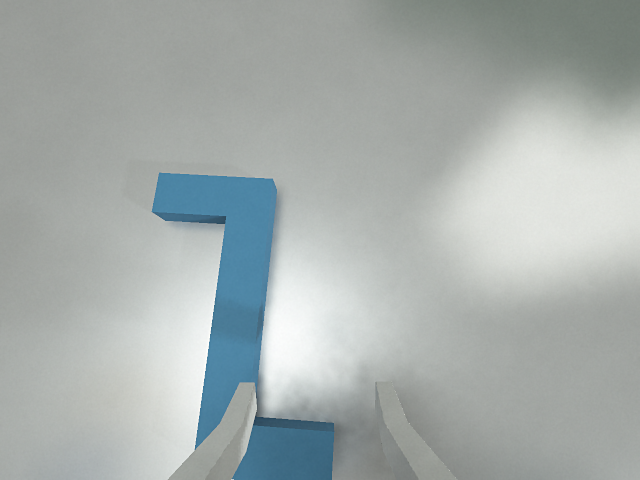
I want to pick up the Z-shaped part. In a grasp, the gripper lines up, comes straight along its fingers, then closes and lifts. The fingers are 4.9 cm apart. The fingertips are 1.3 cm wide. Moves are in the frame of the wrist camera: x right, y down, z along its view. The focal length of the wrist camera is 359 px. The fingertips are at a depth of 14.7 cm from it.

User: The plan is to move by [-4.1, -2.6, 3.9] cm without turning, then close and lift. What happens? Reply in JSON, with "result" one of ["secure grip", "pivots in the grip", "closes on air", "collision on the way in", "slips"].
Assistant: {"result": "secure grip"}

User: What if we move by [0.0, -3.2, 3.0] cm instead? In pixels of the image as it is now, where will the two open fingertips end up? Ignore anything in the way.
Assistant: [266, 304] and [365, 302]

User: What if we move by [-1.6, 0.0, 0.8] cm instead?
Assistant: [222, 388] and [335, 387]
